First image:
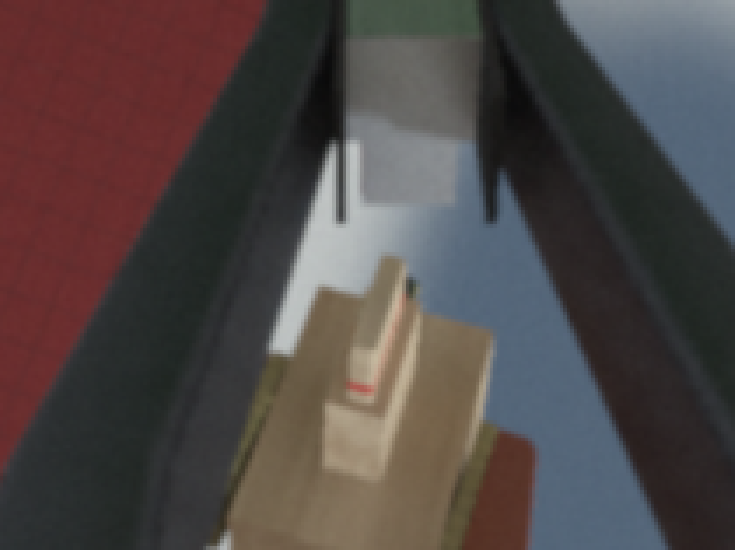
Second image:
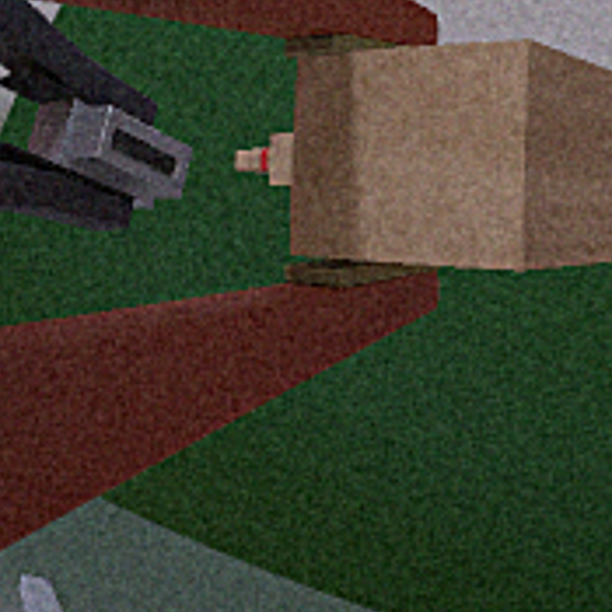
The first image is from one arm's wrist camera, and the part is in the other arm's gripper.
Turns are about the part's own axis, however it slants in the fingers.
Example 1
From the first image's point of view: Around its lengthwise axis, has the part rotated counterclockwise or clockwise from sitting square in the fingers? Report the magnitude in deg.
3.5° counterclockwise

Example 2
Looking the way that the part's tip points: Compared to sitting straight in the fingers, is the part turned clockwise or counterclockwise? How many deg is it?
3.5° clockwise

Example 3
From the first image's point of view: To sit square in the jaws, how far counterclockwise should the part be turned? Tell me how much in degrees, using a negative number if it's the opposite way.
-3.5
